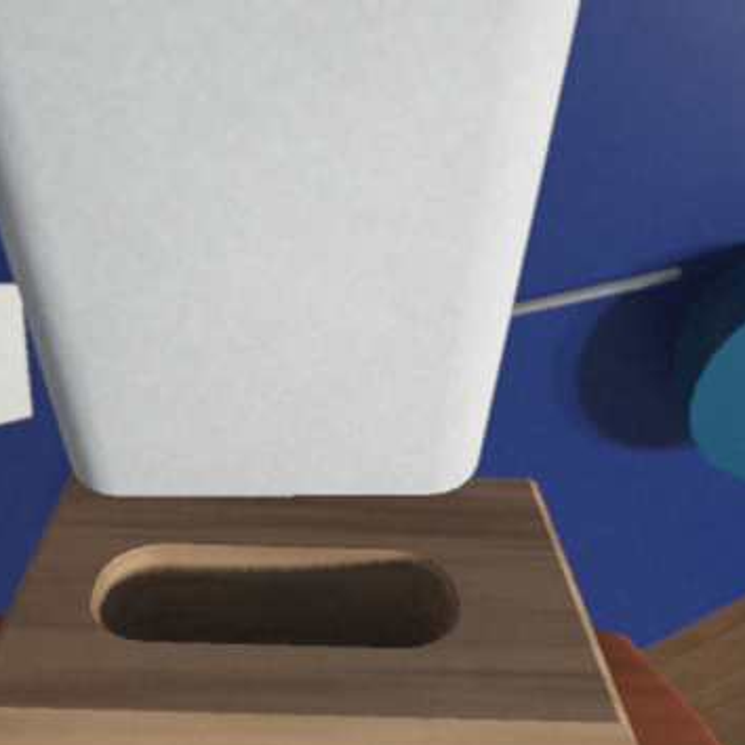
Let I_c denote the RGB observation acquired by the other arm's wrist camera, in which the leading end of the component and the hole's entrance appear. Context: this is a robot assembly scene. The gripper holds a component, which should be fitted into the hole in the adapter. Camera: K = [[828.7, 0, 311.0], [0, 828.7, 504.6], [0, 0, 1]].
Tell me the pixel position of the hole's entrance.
(276, 592)
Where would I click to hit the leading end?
(275, 444)
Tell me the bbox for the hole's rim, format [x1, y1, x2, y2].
[98, 548, 452, 642]
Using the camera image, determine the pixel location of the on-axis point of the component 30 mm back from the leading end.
(262, 137)
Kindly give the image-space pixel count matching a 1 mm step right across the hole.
8.5
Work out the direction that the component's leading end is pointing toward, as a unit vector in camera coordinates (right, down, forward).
[0.00, 0.66, 0.75]
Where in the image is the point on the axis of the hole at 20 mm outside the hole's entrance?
(277, 445)
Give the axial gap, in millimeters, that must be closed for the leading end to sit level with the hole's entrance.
23 mm
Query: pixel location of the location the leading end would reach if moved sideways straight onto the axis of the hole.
(277, 421)
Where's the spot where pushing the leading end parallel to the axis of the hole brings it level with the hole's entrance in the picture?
(274, 618)
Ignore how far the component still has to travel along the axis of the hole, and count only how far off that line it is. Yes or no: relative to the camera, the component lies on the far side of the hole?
No
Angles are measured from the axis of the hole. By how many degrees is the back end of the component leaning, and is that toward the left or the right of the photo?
2°, toward the left.
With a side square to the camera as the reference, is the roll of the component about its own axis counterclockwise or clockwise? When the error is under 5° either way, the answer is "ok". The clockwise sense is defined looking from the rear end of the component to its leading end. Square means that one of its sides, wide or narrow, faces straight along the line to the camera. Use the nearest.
ok
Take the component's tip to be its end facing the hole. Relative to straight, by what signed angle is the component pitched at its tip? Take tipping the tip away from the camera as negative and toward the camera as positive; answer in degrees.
-14°
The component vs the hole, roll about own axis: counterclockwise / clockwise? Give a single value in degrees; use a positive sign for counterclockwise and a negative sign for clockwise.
1
